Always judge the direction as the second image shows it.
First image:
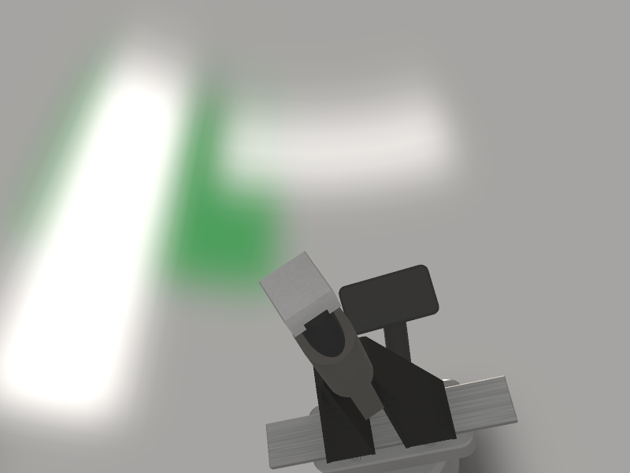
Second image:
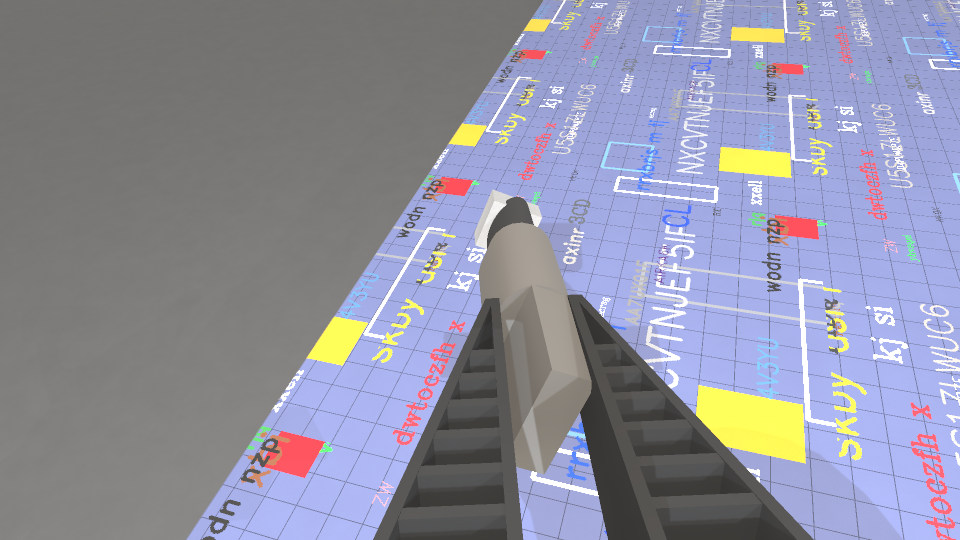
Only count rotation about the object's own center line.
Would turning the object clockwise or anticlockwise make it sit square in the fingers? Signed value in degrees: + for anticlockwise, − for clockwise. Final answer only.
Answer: +24
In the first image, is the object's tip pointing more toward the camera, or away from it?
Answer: Toward
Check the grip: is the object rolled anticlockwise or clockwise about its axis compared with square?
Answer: Clockwise
